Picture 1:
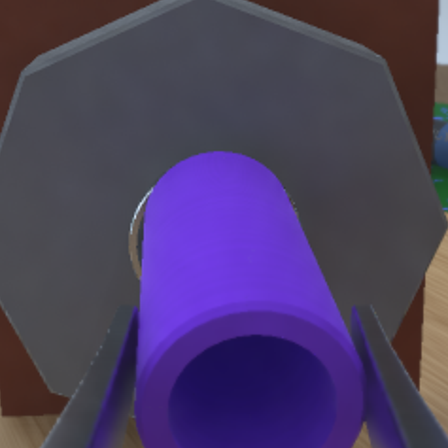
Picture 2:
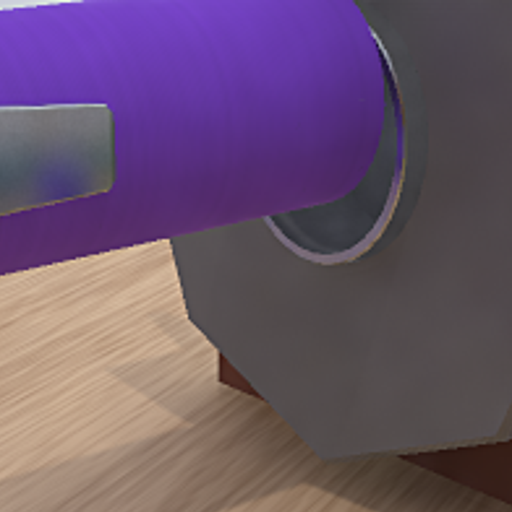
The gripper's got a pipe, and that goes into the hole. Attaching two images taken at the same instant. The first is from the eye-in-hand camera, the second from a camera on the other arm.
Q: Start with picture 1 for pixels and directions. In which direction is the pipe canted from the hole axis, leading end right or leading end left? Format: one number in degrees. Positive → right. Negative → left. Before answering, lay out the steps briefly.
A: Leading end at [217, 221]
50 mm back along its center line: [236, 322]
If it were straight, that would be at [231, 317]
The difference has a component of 4.6 px right
At about 5.03 px/mm, that's 4.6 / 5.03 = 0.9 mm
Its rear end leans asin(0.9 / 50) = 1° that way, so its leading end points left
Final answer: -1
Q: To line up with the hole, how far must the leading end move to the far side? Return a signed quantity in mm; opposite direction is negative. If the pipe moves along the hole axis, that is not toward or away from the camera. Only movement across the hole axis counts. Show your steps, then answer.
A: Picture 1: leading end at [217, 221], hole at [216, 245]
Picture 2: leading end at [309, 92], hole at [315, 135]
Let g be the gap along the axis, d the offset away from picture 1's camera, and s the offset to the right in picture 1
s ≈ 1.3 mm
In picture 1 it looks -6.1 mm out along the axis: 0.41 g + 0.91 d - 0.01 s = -6.1
In picture 2 it looks 0.3 mm out along the axis: 0.77 g + 0.08 d - 0.64 s = 0.3
Solving: g = 2.3 mm, d = -7.7 mm
Final answer: 7.7
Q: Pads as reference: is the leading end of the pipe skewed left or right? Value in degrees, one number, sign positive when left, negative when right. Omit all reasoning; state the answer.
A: 6
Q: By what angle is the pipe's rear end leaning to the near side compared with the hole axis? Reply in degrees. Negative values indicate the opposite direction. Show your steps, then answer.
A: If it were straight, the pipe would be seen about 22° from end-on
It's seen about 24° from end-on
Its rear end leans 24 - 22 = 2° to the far side, so its leading end points to the near side
Final answer: -2
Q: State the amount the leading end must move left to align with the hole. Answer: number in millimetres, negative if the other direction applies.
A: 1.3
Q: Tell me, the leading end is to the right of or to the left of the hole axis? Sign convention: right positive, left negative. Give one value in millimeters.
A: 1.3
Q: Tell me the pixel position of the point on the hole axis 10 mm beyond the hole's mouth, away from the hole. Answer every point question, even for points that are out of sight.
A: [218, 261]
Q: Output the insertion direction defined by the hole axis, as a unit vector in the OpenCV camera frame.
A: [-0.03, -0.25, 0.97]
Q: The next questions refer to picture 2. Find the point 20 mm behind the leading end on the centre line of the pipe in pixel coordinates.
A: [222, 107]
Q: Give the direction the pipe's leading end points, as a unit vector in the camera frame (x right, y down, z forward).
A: [0.80, -0.32, 0.51]
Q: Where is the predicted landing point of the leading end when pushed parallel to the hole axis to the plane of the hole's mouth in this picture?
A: [318, 91]
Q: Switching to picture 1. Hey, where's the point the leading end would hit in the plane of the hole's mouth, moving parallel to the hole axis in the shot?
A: [217, 218]
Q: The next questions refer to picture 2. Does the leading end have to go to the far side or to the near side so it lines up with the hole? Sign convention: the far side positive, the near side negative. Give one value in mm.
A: 2.1
